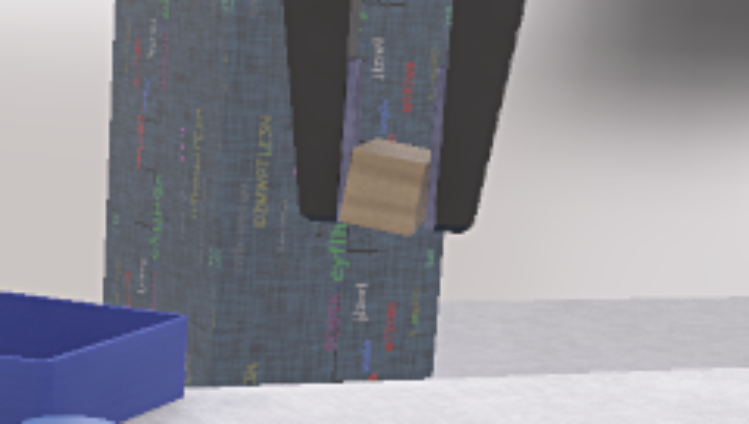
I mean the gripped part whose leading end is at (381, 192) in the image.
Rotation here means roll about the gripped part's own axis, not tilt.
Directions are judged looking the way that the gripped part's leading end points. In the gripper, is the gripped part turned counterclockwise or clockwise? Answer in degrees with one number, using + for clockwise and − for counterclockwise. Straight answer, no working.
-7
